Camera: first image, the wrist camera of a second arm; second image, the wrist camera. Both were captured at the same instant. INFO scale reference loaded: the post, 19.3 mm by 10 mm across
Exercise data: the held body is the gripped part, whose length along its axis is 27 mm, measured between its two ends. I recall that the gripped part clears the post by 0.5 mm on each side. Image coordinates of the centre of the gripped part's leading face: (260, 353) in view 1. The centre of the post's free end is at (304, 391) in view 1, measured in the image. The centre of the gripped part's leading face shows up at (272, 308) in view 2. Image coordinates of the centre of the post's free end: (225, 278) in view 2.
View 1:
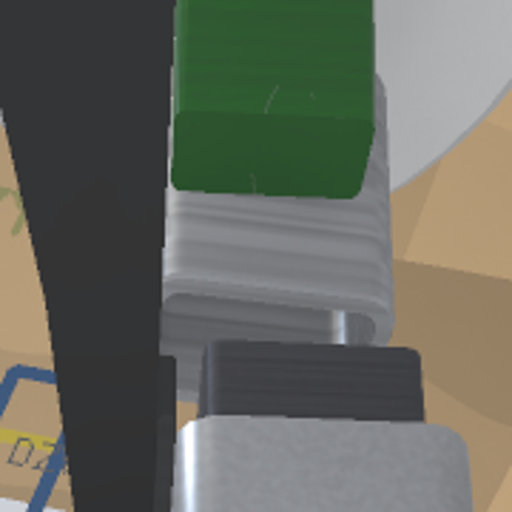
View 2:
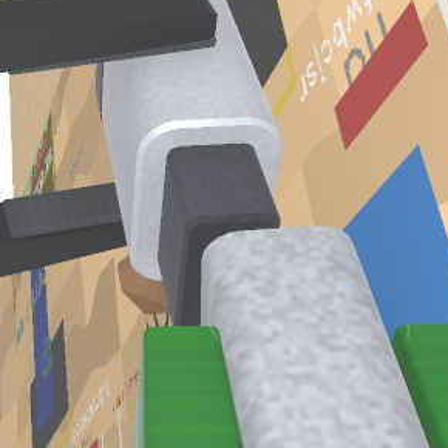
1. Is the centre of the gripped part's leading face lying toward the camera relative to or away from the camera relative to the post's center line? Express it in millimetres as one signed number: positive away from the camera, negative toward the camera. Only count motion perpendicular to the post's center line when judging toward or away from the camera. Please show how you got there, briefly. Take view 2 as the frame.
View 2: leading end at (272, 308), post at (225, 278)
View 1: leading end at (260, 353), post at (304, 391)
Let g be the gap along the axis, d the offset away from view 2's camera, and s the offset to the right in view 2
s ≈ 3.7 mm
In view 2 it looks 3.9 mm out along the axis: 0.77 g + 0.64 d - 0.01 s = 3.9
In view 1 it looks 3.7 mm out along the axis: 0.7 g - 0.35 d - 0.62 s = 3.7
Solving: g = 7.3 mm, d = -2.6 mm
Answer: -2.6

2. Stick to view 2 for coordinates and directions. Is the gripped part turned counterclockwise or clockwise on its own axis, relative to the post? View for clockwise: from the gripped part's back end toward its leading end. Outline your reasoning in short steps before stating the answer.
Across its leading end, its midline runs from (200, 313) to (344, 304)
Matched to the post, that would run from (200, 310) to (343, 307)
So it's rolled about 4° counterclockwise
Answer: counterclockwise

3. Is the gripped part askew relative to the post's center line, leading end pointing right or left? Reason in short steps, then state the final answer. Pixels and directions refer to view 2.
Leading end at (272, 308)
10 mm back along its center line: (295, 396)
If it were straight, that would be at (300, 395)
The difference has a component of 4.9 px left
At about 10.96 px/mm, that's 4.9 / 10.96 = 0.4 mm
Its back end leans asin(0.4 / 10) = 2° that way, so its leading end points right
Answer: right

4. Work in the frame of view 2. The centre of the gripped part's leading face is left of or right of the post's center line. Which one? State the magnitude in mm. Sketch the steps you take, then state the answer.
Leading end at (272, 308), post at (225, 278)
Gap along the axis ≈ 7.2 mm
Pushed straight on, it lands at (254, 254)
Its miss has a component of 34.8 px right
Scale that way ≈ 9.43 px/mm
Offset = 34.8 / 9.43 = 3.7 mm
Answer: right, 3.7 mm

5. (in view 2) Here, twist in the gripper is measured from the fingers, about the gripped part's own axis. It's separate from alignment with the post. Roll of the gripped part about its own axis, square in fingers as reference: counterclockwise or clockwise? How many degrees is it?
counterclockwise, 5°
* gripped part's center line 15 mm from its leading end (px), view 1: (260, 227)
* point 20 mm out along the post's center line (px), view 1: (298, 225)
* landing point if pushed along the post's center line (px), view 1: (261, 414)

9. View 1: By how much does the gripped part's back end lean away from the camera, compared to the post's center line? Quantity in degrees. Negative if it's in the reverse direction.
-2

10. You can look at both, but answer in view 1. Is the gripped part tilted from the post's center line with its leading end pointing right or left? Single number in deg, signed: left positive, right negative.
1

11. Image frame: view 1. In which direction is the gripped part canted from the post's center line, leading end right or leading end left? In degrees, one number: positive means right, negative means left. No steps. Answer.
-1
